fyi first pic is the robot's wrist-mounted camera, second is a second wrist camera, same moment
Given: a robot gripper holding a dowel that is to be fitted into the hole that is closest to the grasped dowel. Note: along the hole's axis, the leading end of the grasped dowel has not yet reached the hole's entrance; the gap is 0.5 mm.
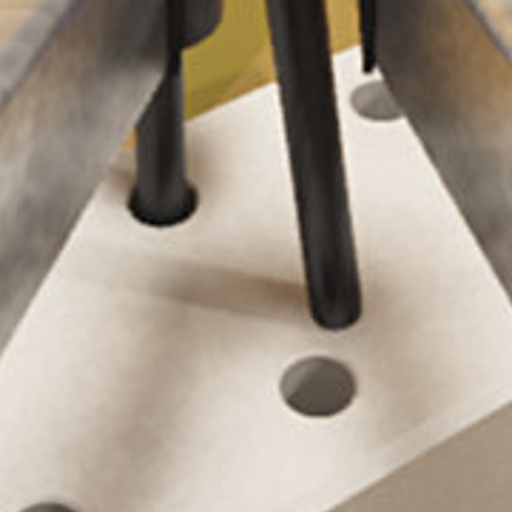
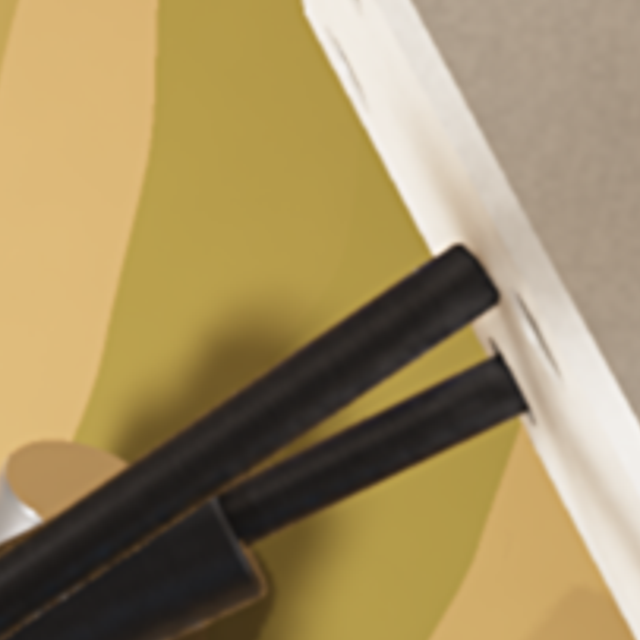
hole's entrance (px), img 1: [317, 383]
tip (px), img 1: [336, 310]
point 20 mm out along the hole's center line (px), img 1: [320, 219]
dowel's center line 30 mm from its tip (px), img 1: [306, 85]
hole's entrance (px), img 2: [536, 338]
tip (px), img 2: [481, 270]
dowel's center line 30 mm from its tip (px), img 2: [108, 523]
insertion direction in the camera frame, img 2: [0.87, -0.45, -0.21]
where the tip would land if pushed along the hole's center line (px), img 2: [487, 267]
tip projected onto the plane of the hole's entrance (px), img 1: [336, 314]
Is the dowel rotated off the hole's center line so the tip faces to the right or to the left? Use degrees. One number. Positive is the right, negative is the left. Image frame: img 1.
6
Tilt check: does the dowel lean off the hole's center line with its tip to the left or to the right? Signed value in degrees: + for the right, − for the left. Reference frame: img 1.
6
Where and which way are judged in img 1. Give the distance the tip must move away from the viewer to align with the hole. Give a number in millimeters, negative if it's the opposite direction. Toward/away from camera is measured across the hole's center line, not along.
-8.2
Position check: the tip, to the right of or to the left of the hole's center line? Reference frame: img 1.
right
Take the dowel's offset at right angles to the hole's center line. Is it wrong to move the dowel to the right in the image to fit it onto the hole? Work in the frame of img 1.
Yes
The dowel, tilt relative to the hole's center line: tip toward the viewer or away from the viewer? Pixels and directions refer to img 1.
away
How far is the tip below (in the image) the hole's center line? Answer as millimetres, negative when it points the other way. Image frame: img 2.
-5.6
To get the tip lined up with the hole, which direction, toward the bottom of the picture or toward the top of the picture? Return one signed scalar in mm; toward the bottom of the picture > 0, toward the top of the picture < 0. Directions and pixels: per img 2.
5.6
